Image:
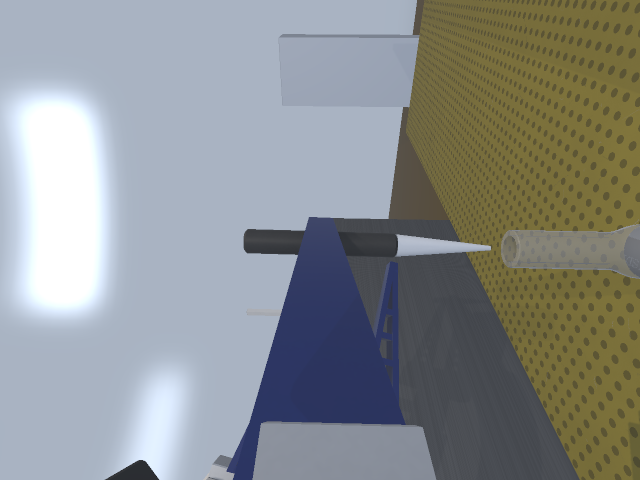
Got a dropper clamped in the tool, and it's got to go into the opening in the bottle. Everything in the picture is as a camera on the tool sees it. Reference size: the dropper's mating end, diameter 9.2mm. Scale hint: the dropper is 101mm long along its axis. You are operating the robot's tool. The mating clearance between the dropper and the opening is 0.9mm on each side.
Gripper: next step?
It's lined up and straight, so push it straight in.
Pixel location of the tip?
(490, 248)
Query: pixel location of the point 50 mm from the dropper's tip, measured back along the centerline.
(369, 244)
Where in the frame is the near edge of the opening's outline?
(516, 249)
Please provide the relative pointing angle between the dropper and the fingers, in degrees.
91°
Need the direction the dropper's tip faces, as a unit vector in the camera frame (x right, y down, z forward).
[1.00, 0.03, -0.01]
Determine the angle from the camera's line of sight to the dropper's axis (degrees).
65°
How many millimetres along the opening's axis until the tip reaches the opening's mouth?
7.9 mm
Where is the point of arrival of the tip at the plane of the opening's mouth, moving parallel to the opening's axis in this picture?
(509, 248)
